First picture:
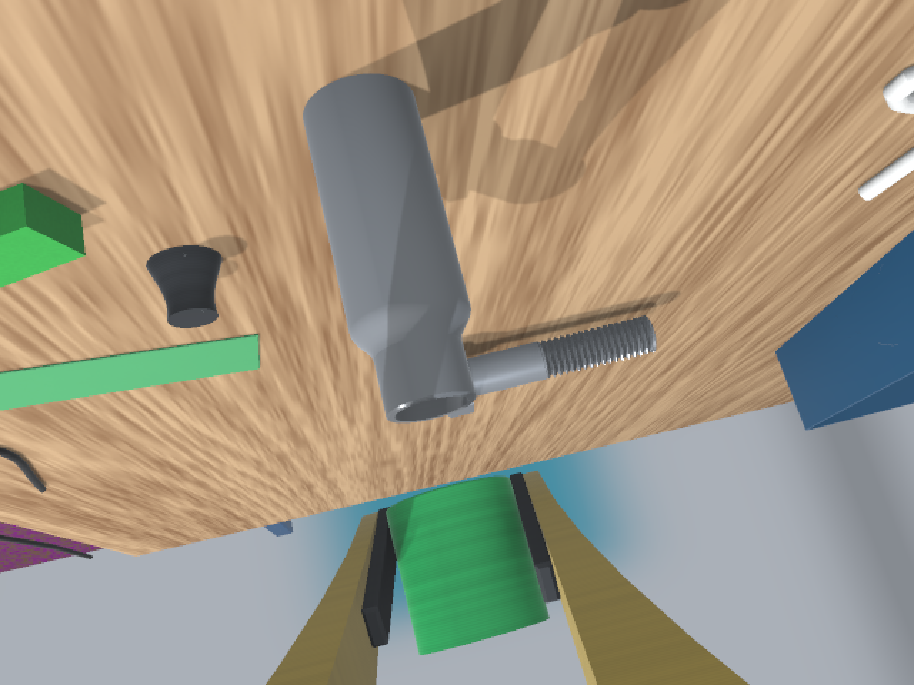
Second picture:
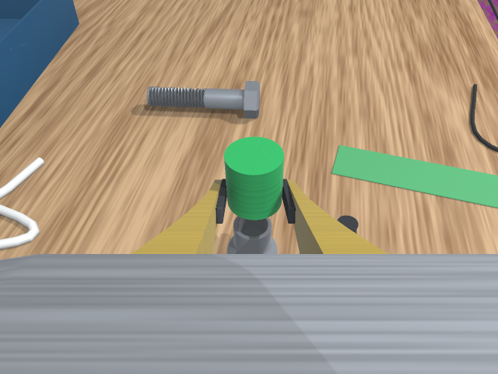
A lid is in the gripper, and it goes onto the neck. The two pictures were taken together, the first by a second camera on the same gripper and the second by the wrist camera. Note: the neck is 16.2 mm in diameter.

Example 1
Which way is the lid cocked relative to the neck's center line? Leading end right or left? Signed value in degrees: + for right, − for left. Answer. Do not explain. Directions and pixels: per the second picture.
1.1
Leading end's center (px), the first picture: [447, 494]
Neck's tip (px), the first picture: [431, 409]
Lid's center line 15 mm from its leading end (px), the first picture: [471, 584]
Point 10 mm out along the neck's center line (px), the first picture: [445, 464]
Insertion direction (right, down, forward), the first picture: [-0.24, -0.92, 0.30]
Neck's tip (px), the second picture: [252, 224]
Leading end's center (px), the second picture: [254, 200]
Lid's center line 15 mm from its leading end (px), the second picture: [254, 171]
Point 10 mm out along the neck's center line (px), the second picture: [252, 207]
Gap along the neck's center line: 15 mm
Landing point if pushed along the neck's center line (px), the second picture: [254, 225]
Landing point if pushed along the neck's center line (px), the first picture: [427, 409]

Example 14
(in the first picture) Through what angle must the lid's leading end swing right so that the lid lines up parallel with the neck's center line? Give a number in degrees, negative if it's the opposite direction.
1.1
